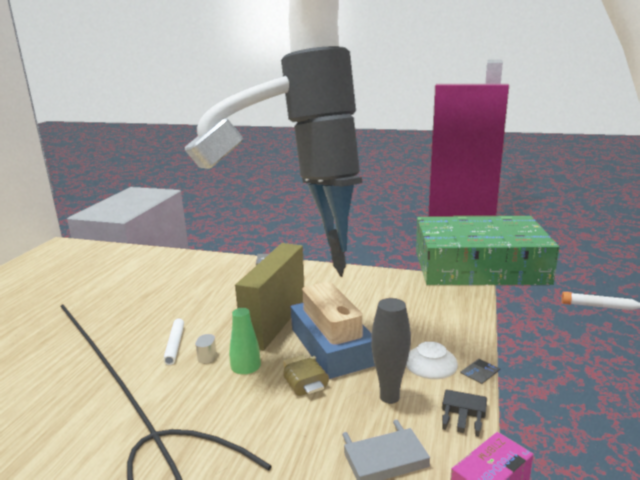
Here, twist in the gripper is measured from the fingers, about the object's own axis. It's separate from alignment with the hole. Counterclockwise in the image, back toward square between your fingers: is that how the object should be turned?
Yes

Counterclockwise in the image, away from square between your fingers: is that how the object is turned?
No

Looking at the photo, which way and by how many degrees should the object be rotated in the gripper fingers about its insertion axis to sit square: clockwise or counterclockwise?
counterclockwise, 18°

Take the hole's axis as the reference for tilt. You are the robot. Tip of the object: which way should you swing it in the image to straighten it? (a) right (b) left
b

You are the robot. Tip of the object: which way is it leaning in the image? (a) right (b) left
a

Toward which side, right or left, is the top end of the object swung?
left

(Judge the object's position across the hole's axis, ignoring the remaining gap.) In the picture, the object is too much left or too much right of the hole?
Too much left

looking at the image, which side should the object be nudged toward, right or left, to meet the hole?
right

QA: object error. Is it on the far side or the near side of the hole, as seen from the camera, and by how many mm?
Far side, 15.9 mm

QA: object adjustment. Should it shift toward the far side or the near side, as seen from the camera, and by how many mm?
Near side, 15.9 mm

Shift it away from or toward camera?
Toward

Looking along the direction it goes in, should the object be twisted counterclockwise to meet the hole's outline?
Yes.

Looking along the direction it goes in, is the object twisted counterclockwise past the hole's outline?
No.
